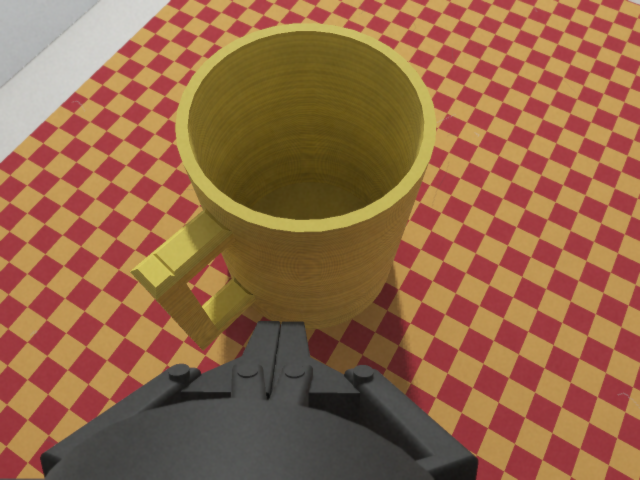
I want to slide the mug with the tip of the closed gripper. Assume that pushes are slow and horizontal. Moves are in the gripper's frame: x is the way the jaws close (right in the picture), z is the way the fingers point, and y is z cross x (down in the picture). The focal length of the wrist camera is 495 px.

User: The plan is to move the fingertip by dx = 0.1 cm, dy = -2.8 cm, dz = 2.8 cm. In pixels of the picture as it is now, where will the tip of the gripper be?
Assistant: [290, 210]

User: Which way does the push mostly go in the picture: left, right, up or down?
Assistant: up

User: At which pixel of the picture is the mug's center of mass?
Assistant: [297, 216]

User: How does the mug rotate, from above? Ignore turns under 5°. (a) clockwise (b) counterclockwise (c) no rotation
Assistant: c

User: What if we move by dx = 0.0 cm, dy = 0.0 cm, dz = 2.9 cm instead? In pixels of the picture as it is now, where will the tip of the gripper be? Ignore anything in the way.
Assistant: [287, 290]

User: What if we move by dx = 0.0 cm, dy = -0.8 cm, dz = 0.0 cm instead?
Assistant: [280, 311]
